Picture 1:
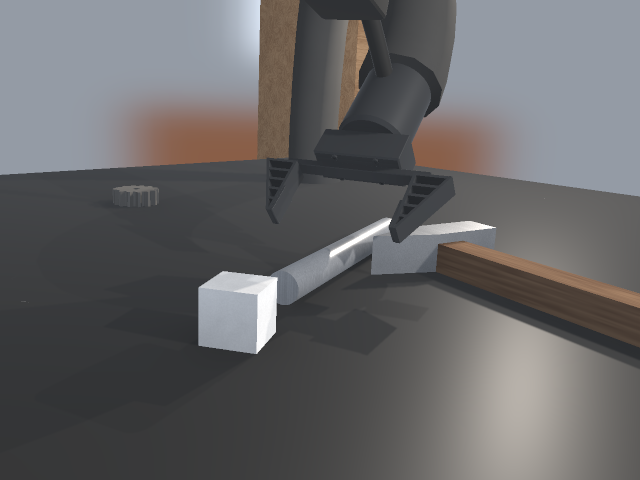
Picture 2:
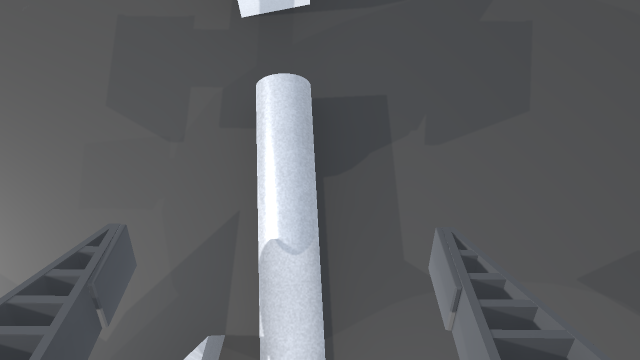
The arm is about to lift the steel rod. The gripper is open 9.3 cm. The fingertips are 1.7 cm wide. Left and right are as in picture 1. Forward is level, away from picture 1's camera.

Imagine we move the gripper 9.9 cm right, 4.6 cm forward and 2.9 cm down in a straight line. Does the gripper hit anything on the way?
Yes.
